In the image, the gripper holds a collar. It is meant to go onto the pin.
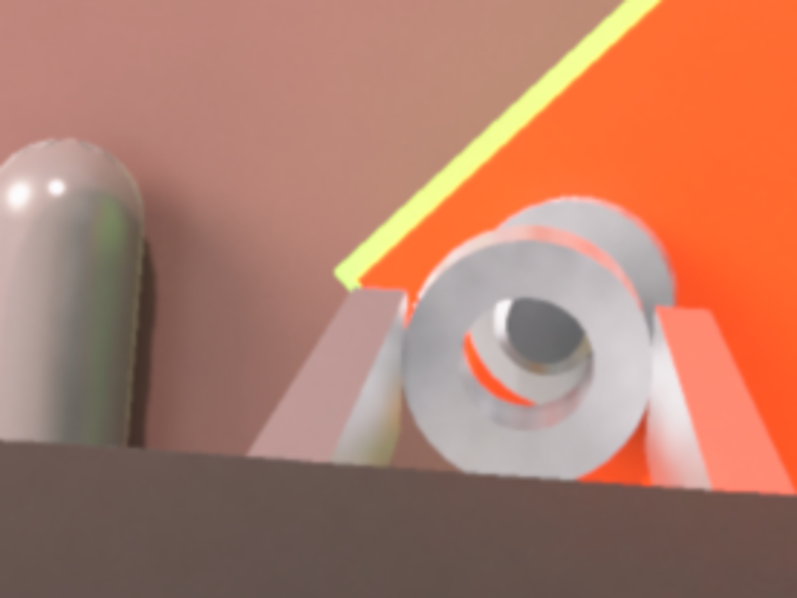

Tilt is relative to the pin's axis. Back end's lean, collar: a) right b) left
a
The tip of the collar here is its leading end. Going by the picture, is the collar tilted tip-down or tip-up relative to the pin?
tip-up
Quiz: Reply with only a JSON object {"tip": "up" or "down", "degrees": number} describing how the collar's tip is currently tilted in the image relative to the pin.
{"tip": "up", "degrees": 5}
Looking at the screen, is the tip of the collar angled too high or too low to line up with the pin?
Too high
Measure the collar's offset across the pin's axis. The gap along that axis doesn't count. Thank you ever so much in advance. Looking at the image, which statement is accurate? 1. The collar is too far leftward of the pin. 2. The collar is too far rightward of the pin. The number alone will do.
1
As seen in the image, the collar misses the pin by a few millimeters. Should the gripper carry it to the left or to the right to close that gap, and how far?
To the right, 1 mm
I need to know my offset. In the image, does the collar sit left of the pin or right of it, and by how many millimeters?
Left of it, 1 mm
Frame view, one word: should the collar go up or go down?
up
